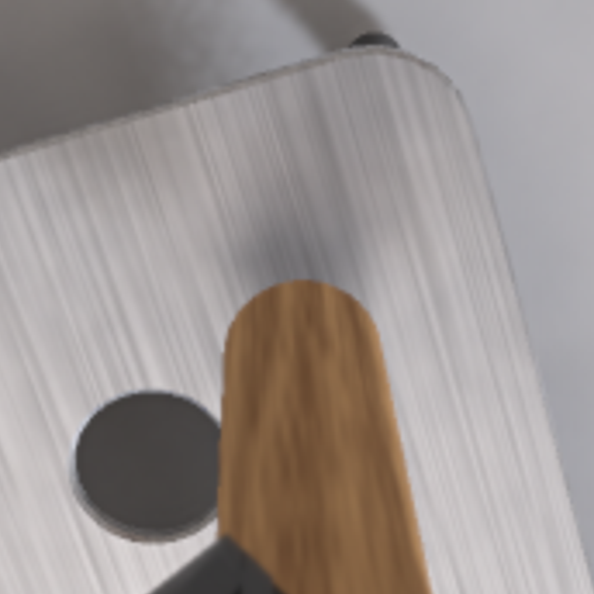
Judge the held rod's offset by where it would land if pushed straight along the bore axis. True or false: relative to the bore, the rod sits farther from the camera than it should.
False
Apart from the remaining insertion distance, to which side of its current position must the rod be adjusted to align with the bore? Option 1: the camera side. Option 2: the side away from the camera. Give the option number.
2
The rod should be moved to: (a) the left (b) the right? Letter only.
a
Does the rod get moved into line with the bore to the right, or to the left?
left
